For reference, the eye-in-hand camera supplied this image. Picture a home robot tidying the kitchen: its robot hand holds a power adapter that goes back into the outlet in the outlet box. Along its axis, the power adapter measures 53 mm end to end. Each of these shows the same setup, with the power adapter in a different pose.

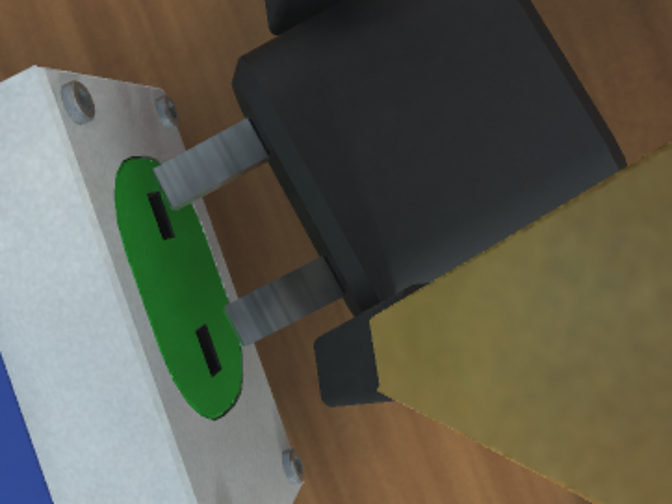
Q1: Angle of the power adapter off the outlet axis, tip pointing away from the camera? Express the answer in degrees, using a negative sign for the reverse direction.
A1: -17.6
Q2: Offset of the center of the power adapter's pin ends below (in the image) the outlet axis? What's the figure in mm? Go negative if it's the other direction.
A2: -3
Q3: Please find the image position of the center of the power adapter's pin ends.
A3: [196, 259]
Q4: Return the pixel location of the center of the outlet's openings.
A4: [185, 282]
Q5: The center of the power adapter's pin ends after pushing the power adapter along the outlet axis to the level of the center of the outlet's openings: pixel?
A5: [161, 271]

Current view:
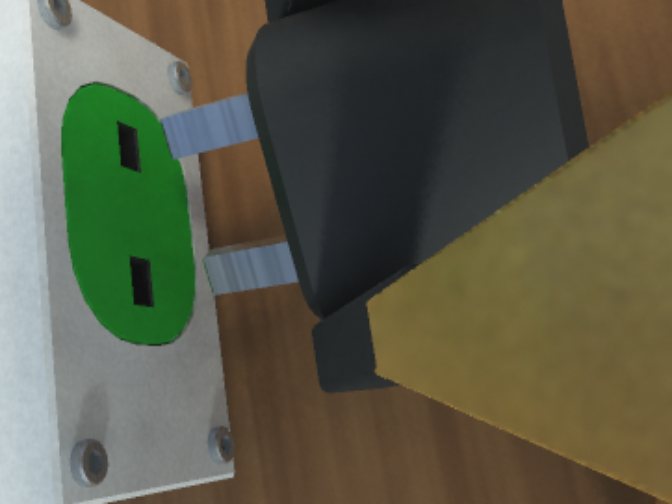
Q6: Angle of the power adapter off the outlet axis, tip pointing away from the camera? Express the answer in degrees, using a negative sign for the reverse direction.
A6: -6.1
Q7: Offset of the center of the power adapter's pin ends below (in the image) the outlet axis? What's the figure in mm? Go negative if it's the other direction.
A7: 1
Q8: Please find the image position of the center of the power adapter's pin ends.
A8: [190, 206]
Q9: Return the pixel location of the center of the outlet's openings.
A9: [135, 213]
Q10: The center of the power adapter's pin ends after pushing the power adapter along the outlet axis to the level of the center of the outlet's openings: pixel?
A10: [145, 219]

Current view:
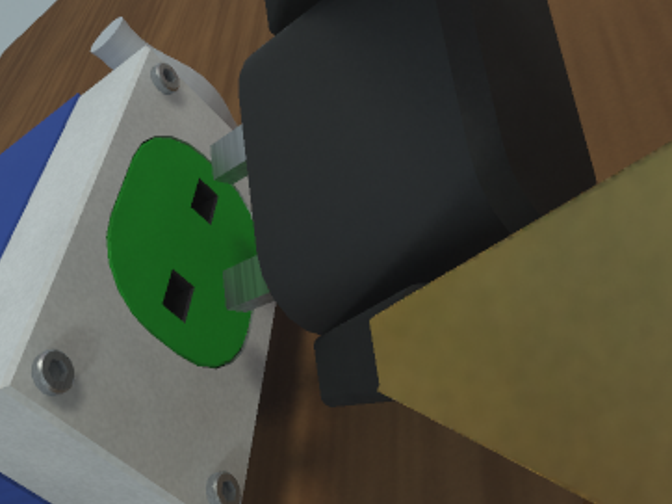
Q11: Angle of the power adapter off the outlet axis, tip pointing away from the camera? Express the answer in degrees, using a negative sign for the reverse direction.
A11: 10.7
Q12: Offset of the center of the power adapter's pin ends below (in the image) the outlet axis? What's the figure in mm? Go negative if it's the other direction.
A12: 0
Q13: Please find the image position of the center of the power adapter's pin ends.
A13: [225, 227]
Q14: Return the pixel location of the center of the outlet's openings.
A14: [192, 245]
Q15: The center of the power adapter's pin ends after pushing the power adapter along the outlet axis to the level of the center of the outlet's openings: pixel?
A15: [192, 244]

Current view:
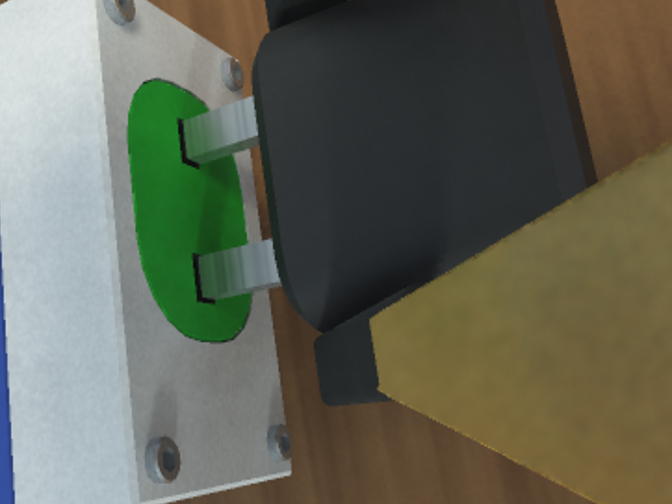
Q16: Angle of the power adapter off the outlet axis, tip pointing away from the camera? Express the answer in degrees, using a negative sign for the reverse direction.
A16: 0.0
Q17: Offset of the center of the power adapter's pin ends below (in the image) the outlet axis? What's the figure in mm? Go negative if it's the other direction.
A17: 0
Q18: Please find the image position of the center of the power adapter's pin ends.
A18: [196, 209]
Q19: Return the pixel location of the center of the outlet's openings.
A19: [195, 210]
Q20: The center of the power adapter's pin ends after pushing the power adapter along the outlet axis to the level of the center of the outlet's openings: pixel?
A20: [195, 210]

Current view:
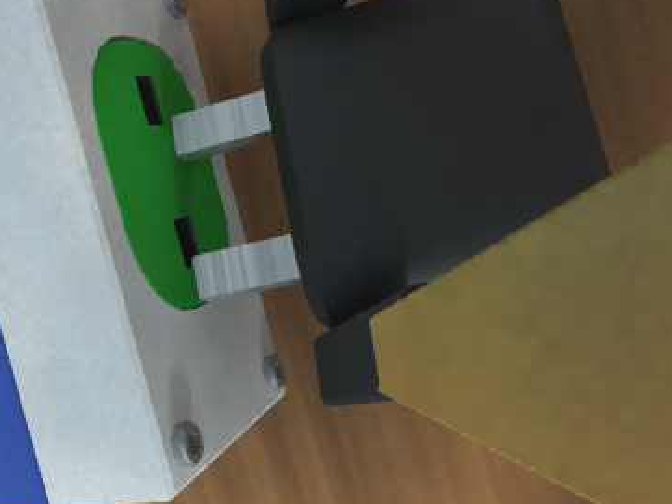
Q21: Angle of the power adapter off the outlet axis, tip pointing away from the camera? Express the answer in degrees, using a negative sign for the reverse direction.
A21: -11.1
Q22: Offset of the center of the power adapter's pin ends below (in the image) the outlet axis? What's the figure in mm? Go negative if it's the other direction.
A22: 6
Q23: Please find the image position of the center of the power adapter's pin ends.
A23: [185, 209]
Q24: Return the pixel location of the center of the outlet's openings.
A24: [168, 171]
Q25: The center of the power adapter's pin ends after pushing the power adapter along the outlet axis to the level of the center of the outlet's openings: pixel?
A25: [178, 211]

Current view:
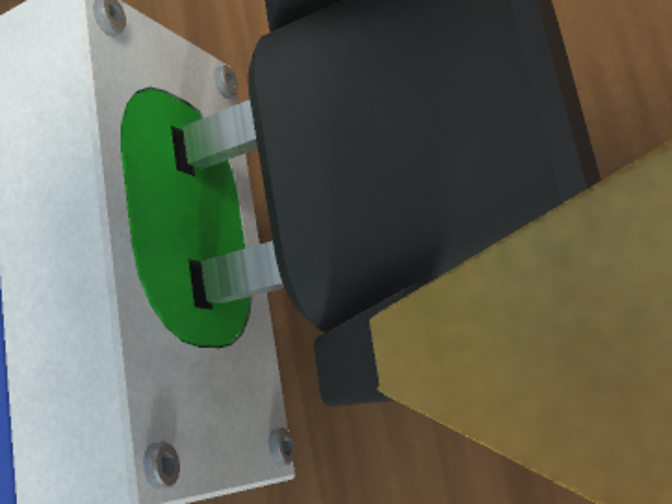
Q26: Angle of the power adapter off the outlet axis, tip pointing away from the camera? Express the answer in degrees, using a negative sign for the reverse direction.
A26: 0.5
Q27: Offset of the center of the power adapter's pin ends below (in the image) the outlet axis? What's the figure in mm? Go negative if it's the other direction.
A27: 0
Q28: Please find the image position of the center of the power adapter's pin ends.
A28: [198, 214]
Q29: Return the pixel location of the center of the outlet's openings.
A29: [191, 216]
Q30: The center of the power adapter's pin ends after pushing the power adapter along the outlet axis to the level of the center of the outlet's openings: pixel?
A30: [191, 216]

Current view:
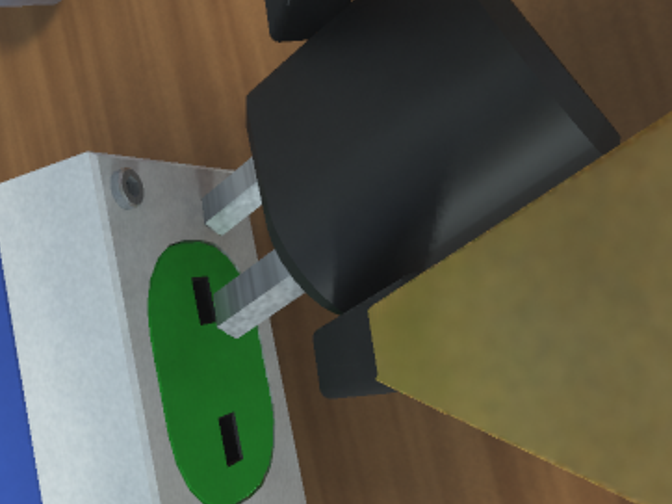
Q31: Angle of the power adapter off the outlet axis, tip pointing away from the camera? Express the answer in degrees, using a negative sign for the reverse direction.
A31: 0.9
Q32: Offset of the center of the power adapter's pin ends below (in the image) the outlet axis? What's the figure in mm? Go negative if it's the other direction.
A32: -16
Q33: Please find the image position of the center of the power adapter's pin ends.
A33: [215, 265]
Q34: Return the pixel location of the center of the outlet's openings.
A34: [217, 369]
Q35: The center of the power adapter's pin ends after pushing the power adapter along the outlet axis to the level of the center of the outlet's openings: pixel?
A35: [191, 270]

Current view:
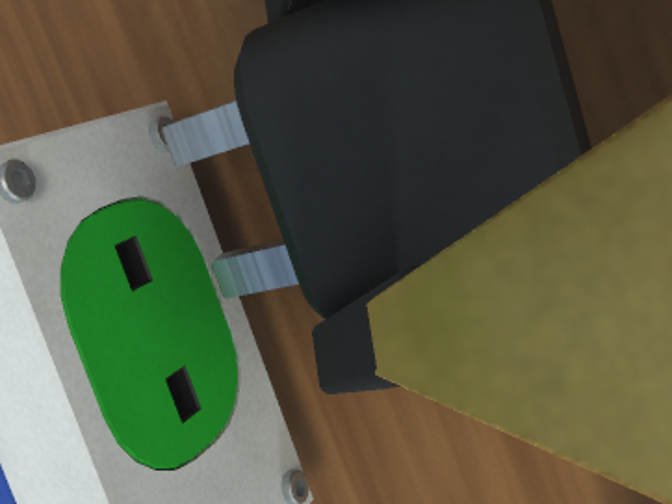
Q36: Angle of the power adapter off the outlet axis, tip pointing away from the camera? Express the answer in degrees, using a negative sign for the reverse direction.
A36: -9.6
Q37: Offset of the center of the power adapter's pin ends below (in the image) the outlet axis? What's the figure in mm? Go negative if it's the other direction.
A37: -16
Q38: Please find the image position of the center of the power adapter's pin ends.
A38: [197, 212]
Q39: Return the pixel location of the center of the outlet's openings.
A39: [159, 329]
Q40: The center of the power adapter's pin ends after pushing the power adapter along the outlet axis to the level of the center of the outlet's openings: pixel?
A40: [163, 222]
